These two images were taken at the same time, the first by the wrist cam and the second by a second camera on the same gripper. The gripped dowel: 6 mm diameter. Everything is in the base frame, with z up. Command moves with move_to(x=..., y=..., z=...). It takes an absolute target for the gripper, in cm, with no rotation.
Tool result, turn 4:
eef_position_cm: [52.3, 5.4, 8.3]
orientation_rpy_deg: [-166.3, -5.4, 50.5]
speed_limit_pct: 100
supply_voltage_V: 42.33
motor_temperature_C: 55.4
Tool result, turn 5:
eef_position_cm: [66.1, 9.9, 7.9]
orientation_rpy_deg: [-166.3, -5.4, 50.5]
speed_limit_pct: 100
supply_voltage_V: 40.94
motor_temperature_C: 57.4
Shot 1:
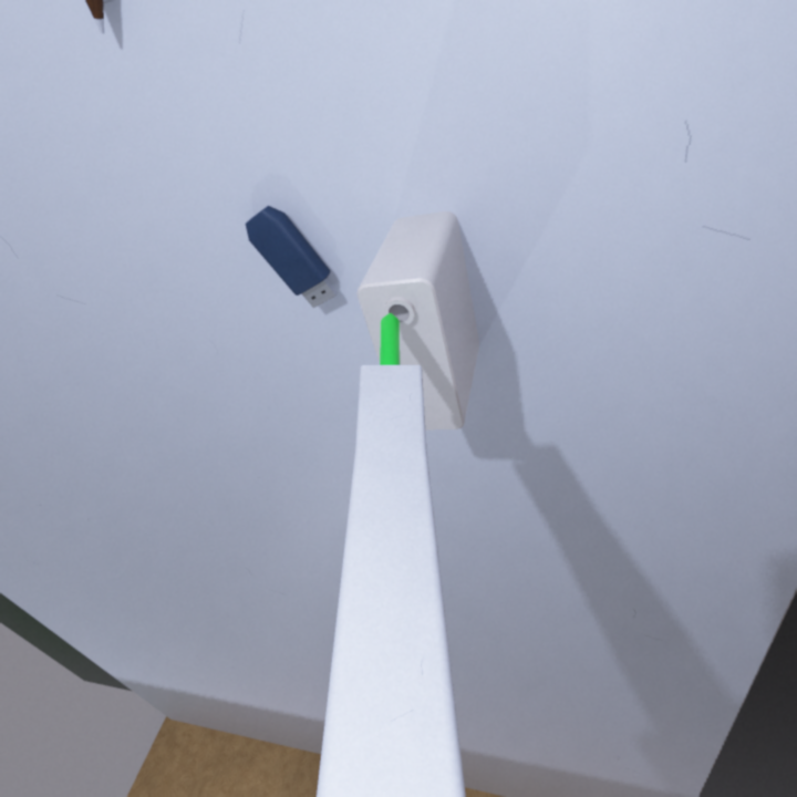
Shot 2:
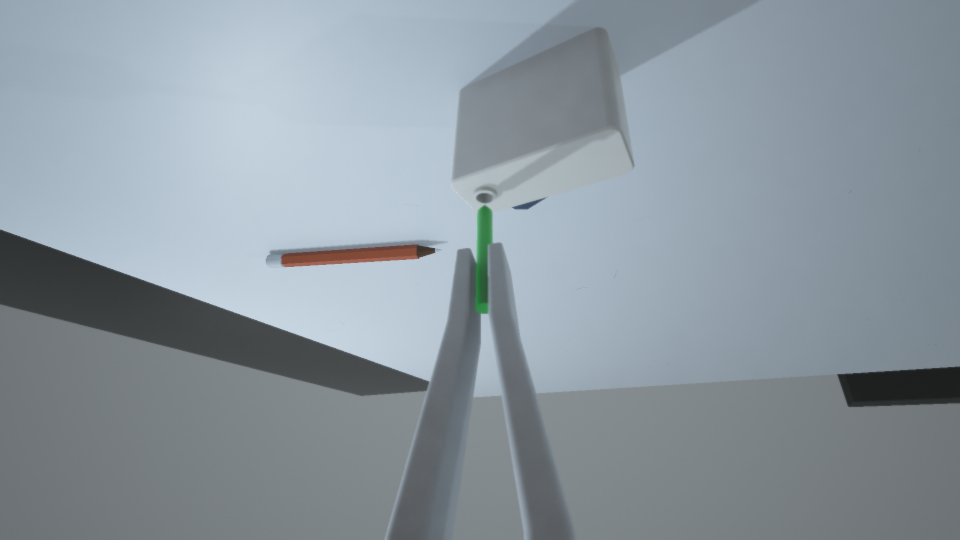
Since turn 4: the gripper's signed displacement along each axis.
[13.8, 4.5, -0.4]
